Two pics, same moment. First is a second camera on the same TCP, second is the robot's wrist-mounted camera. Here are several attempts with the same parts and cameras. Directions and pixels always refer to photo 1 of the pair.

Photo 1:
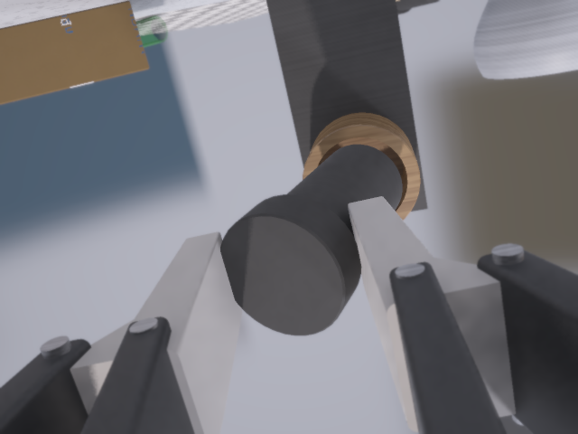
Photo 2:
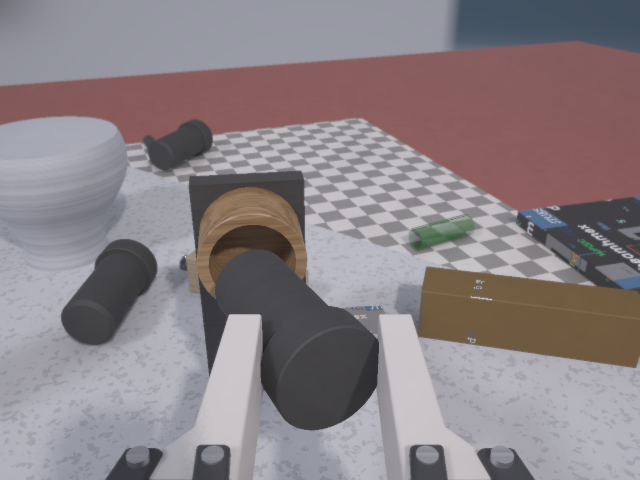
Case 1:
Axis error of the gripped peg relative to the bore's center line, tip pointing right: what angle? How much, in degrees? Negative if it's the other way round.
18
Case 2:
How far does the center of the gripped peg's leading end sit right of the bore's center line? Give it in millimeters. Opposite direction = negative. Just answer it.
1
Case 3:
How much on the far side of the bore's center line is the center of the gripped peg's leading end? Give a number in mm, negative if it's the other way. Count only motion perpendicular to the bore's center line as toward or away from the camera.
-3
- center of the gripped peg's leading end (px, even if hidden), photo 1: (363, 182)
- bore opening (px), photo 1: (360, 183)
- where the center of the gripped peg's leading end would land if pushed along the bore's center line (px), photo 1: (363, 175)

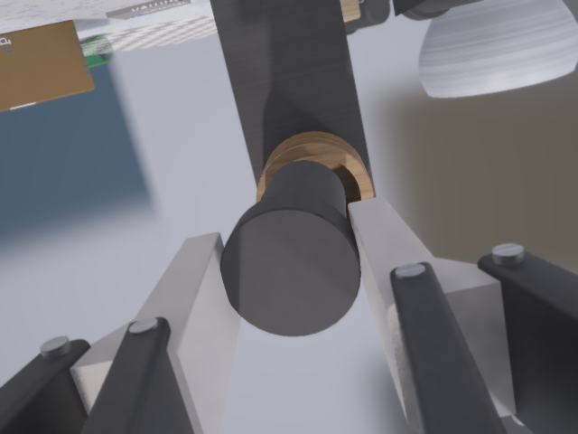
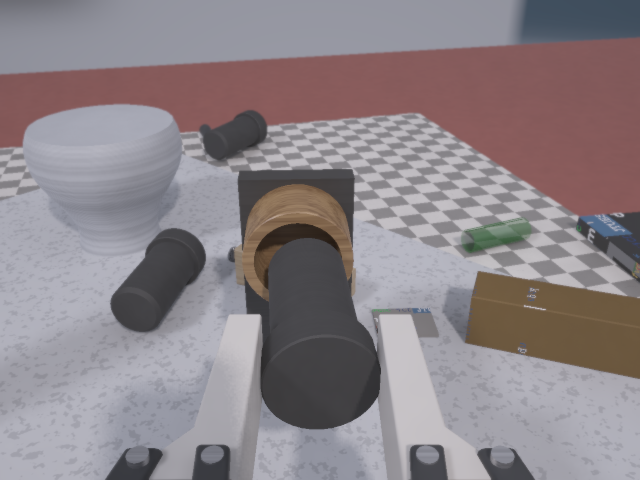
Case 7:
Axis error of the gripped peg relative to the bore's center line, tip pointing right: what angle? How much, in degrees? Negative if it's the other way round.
3
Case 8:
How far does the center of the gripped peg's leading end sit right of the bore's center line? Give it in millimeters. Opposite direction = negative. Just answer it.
-3
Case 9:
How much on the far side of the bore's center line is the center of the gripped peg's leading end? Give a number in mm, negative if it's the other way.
-2
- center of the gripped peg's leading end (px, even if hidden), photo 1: (305, 197)
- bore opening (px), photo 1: (314, 201)
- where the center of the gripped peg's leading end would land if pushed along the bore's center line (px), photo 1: (305, 197)
